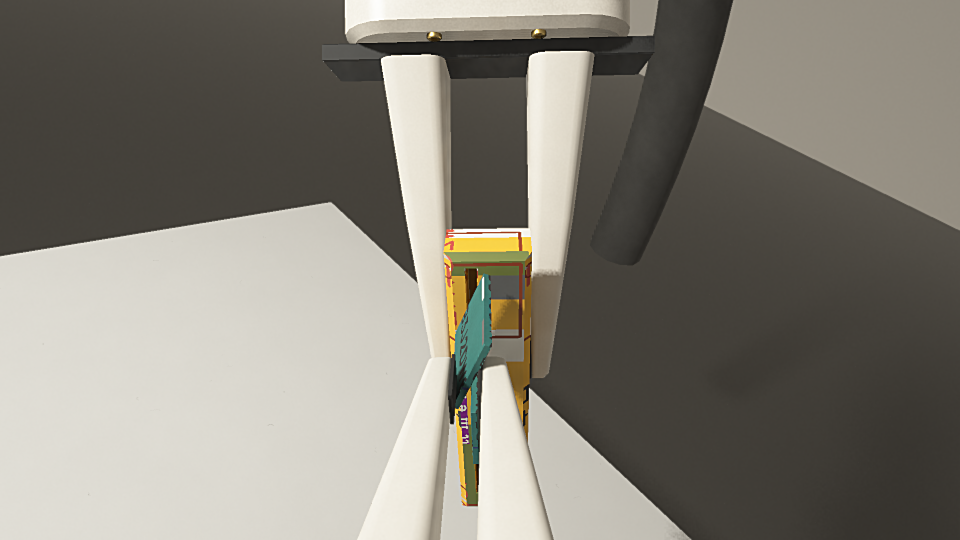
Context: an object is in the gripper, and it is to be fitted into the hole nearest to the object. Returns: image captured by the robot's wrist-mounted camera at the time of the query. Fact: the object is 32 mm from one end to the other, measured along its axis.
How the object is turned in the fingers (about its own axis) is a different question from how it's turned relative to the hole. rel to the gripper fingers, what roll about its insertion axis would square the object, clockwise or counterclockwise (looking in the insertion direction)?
counterclockwise

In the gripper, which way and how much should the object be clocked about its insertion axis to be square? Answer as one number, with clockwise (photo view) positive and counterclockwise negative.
-23°

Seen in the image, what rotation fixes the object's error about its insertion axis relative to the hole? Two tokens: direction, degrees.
anticlockwise 23

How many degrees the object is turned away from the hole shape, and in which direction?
23° clockwise

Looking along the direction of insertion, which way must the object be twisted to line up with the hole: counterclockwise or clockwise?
counterclockwise

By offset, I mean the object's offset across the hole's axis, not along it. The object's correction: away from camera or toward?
Away from the camera.

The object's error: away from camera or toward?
Toward the camera.

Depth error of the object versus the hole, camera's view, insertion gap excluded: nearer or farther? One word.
nearer
